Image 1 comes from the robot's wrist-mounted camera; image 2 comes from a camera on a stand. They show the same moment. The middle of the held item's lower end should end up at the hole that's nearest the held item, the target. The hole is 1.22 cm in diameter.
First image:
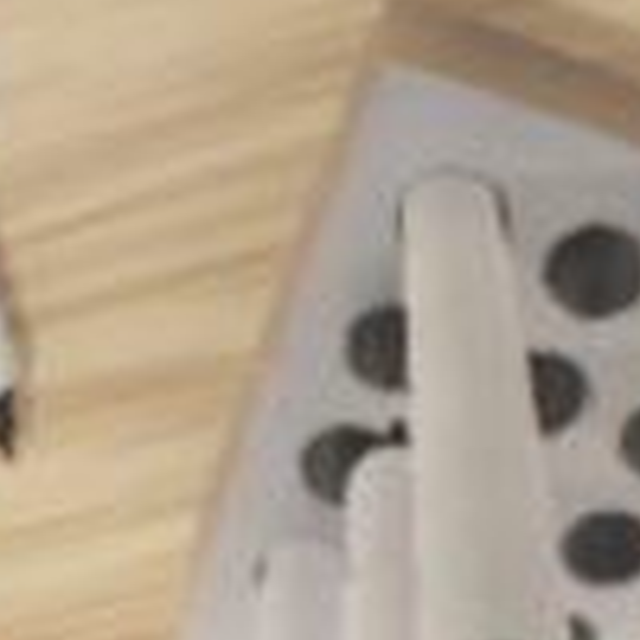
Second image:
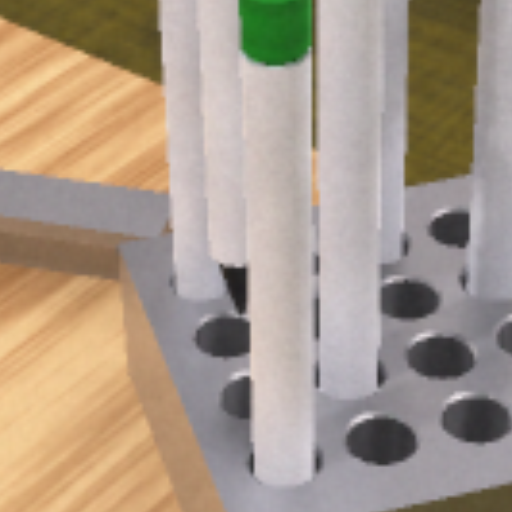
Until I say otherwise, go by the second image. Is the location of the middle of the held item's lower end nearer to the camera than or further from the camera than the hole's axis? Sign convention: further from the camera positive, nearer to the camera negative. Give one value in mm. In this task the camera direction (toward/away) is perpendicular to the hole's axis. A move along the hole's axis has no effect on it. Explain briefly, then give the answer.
The second image: leading end at (240, 314), hole at (227, 334)
The first image: leading end at (397, 419), hole at (397, 352)
Let g be the gap along the axis, d the offset away from the second image's camera, and s the offset to the right in the second image
s ≈ 2.6 mm
In the second image it looks 3.5 mm out along the axis: 0.77 g + 0.63 d = 3.5
In the first image it looks 7.7 mm out along the axis: 0.47 g - 0.72 d + 0.52 s = 7.7
Solving: g = 7.7 mm, d = -3.8 mm
Final answer: -3.8
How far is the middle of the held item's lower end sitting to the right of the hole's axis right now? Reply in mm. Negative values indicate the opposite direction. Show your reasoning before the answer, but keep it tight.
Leading end at (240, 314), hole at (227, 334)
Gap along the axis ≈ 7.7 mm
Pushed straight in, it lands at (242, 347)
Its miss has a component of 14.0 px to the right
Scale that way ≈ 5.41 px/mm
Offset = 14.0 / 5.41 = 2.6 mm
Final answer: 2.6
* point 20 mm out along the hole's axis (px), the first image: (399, 439)
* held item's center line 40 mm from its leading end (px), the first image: (402, 636)
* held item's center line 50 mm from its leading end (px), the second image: (232, 78)
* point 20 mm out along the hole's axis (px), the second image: (224, 247)
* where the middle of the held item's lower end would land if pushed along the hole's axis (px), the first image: (397, 386)
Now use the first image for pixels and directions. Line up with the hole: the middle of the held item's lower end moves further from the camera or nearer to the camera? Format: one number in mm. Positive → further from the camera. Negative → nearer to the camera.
-4.7
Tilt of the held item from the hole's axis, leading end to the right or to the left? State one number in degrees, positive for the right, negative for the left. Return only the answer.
0
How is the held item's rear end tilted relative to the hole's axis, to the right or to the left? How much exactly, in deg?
0 degrees
